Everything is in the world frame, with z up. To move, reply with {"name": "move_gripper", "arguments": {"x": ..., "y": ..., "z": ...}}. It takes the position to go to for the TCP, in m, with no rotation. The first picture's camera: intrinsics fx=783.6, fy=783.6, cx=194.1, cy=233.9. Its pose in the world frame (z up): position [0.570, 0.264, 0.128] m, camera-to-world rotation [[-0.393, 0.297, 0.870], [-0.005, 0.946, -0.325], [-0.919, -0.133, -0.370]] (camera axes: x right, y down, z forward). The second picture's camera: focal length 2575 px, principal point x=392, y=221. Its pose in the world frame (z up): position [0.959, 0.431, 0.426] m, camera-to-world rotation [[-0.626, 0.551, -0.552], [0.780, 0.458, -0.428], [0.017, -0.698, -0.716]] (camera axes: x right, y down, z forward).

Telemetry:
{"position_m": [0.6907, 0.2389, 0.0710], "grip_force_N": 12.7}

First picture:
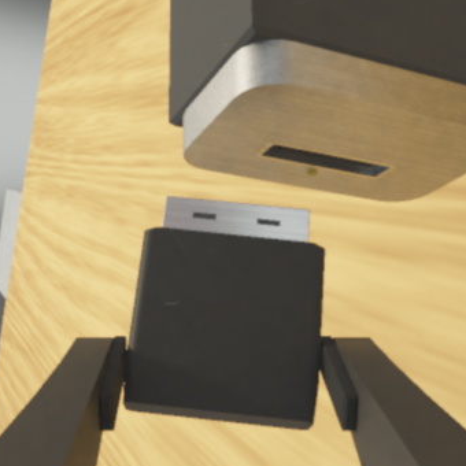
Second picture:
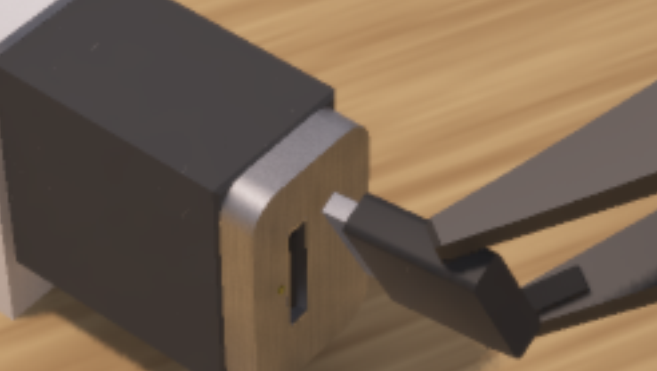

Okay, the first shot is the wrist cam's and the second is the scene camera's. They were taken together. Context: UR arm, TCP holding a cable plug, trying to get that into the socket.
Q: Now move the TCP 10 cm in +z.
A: {"name": "move_gripper", "arguments": {"x": 0.6907, "y": 0.2389, "z": 0.1710}}
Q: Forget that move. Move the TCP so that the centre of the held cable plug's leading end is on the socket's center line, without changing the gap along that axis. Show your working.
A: Now at [0.6907, 0.2389, 0.0710]
Move by [0.0002, 0.0000, -0.0201]
x: 0.6907 + 0.0002 = 0.6909
y: 0.2389 + 0.0000 = 0.2389
z: 0.0710 - 0.0201 = 0.0509
Answer: {"name": "move_gripper", "arguments": {"x": 0.6909, "y": 0.2389, "z": 0.0509}}
